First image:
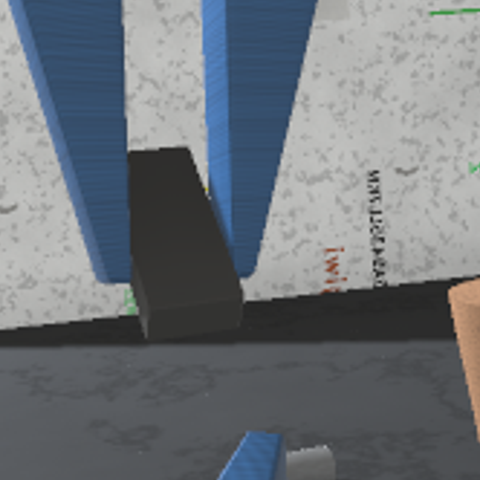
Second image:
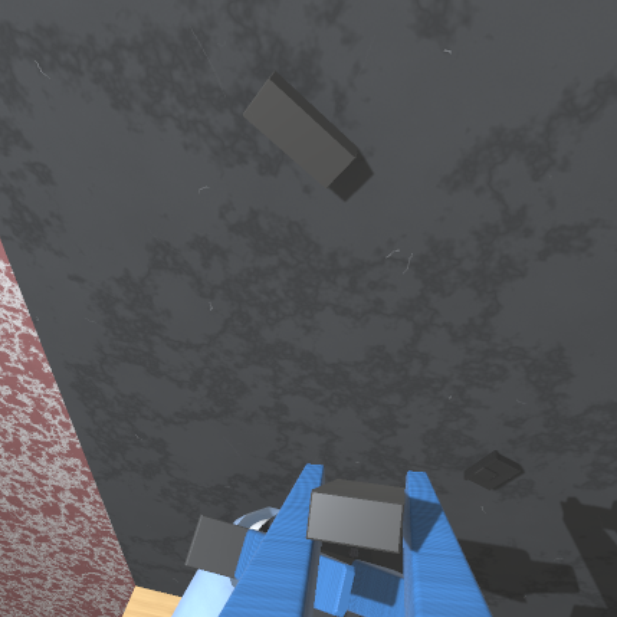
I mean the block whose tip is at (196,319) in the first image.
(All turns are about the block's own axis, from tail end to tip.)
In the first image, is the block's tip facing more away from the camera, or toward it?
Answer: toward

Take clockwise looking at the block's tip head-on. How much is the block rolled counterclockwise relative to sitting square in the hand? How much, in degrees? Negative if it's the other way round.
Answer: 3
